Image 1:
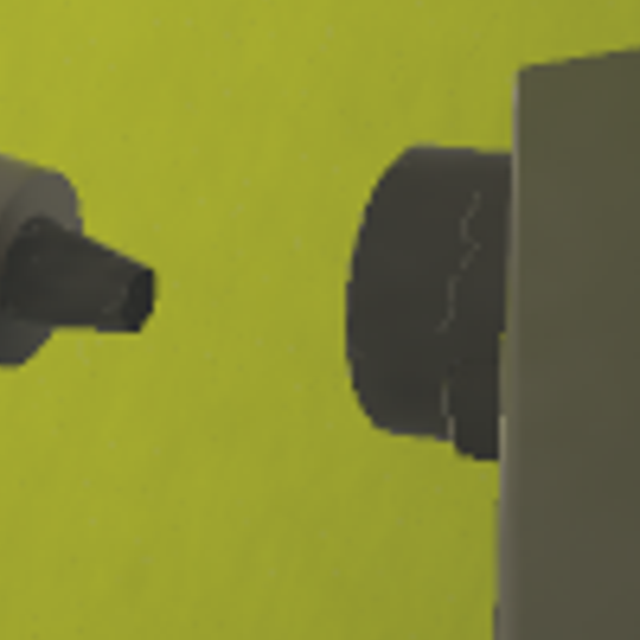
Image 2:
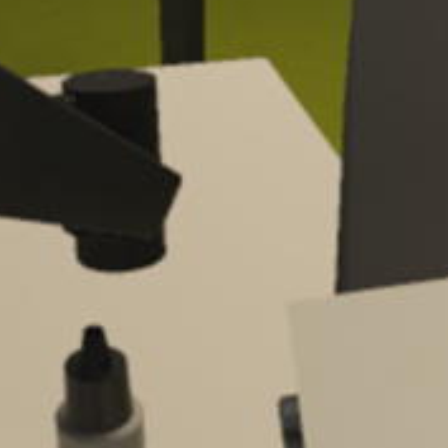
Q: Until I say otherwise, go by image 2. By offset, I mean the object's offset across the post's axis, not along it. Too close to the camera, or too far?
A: Too far.
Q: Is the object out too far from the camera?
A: Yes
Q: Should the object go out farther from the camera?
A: No
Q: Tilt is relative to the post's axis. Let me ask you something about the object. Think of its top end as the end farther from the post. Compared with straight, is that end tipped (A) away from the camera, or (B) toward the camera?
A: A
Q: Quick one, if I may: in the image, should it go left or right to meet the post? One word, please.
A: left
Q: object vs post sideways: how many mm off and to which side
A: 6.3 mm, right
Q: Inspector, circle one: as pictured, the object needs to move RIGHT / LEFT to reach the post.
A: Left
